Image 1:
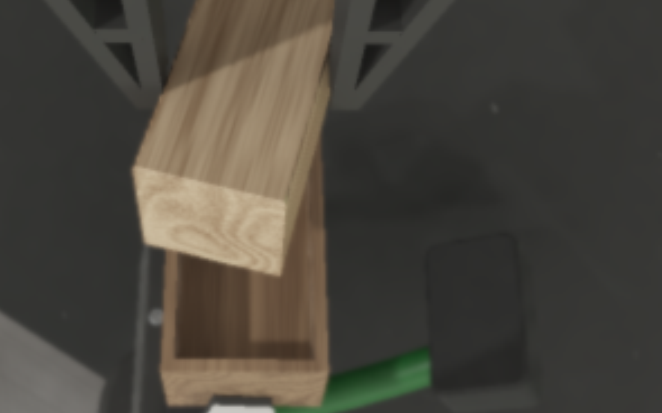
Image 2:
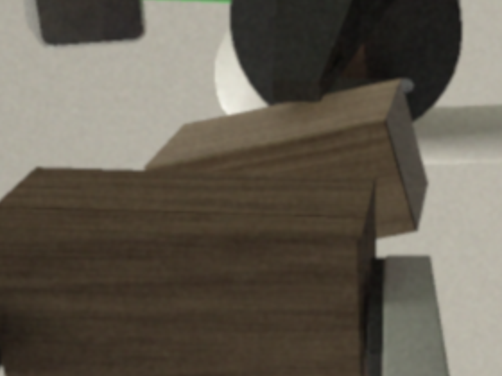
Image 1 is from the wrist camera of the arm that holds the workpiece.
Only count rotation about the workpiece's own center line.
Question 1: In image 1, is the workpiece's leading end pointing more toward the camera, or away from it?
Away
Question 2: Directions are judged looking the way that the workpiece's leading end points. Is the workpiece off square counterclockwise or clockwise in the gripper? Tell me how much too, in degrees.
Clockwise, 15°
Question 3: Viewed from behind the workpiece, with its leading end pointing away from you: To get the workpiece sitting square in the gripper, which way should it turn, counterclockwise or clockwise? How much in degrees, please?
Counterclockwise, 15°
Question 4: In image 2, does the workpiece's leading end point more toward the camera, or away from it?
Toward
